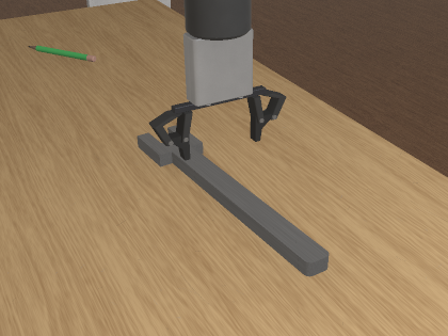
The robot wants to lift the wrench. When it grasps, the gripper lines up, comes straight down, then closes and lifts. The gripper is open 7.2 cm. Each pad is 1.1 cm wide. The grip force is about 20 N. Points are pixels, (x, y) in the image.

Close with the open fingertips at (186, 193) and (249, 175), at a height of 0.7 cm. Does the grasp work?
Yes.
